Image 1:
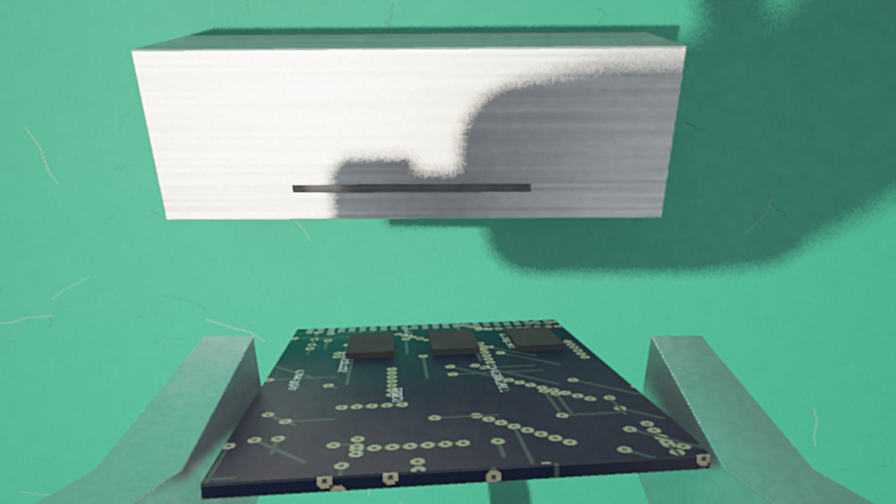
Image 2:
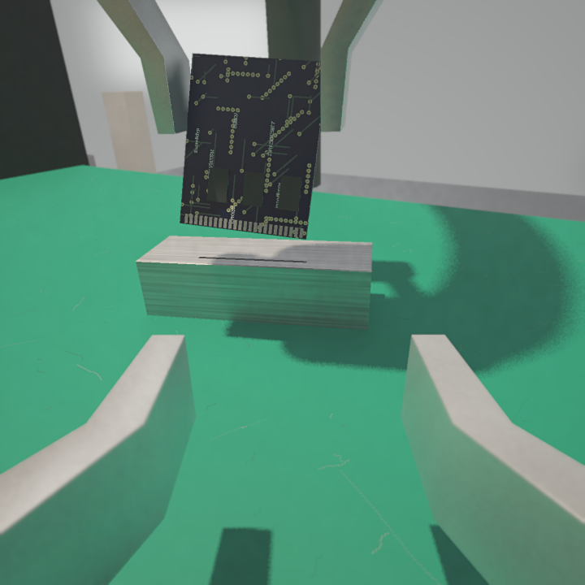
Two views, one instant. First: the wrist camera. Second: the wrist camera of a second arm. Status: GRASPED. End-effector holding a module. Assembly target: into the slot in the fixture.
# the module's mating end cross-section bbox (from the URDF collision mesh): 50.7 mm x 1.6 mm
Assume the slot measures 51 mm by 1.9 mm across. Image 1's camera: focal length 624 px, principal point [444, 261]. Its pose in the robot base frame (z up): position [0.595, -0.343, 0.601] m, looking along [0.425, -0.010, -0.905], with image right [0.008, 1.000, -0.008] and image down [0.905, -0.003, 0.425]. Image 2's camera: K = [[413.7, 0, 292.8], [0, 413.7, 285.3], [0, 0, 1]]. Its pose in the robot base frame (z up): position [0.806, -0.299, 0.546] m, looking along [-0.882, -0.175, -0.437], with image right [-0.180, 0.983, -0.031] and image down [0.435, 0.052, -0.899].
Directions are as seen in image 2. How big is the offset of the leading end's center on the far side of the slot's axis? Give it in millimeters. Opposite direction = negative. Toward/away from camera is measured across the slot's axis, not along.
-22.0
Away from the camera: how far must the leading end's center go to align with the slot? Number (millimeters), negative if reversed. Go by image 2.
22.0
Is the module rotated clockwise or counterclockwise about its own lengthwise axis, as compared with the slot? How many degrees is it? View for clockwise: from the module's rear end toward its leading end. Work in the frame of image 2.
0.0°
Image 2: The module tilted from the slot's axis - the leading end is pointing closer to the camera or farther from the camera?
closer
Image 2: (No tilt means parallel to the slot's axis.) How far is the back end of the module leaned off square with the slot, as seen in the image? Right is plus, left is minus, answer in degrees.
10.6°
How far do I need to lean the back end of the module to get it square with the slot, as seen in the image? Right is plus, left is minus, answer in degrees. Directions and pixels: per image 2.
-10.6°
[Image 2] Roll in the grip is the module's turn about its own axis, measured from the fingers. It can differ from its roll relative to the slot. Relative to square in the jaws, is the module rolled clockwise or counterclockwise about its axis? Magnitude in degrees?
0.9° counterclockwise
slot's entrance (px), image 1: [411, 188]
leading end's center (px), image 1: [428, 327]
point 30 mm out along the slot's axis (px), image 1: [401, 244]
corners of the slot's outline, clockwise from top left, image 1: [292, 184], [529, 183], [529, 192], [293, 193]
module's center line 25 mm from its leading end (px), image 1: [437, 364]
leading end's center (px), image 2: [241, 231]
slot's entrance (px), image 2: [251, 259]
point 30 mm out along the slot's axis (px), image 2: [246, 194]
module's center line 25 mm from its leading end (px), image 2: [248, 165]
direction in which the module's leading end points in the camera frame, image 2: [-0.12, 0.98, 0.16]
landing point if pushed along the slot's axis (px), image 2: [246, 280]
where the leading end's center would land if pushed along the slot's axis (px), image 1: [430, 279]
